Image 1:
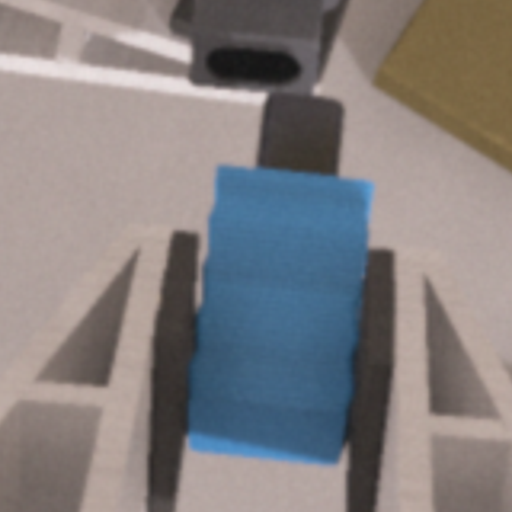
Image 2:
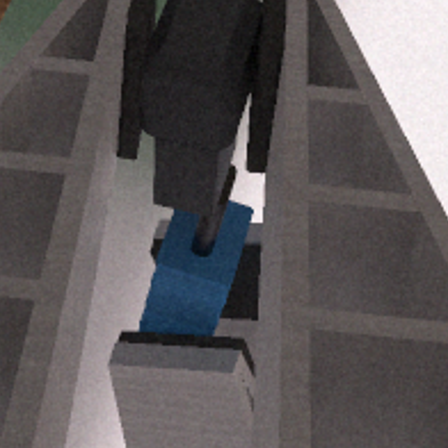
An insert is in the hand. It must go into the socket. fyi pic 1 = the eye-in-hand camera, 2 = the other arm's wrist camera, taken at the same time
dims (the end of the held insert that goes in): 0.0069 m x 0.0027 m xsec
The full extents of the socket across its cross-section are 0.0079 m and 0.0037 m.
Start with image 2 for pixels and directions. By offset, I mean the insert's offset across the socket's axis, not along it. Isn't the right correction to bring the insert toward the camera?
Yes
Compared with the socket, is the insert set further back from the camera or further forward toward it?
Further back
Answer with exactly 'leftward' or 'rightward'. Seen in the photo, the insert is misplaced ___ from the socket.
rightward
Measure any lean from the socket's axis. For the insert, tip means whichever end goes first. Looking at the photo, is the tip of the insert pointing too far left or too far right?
It's pointing too far right.
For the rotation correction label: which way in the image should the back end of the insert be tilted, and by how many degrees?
Right, 8°
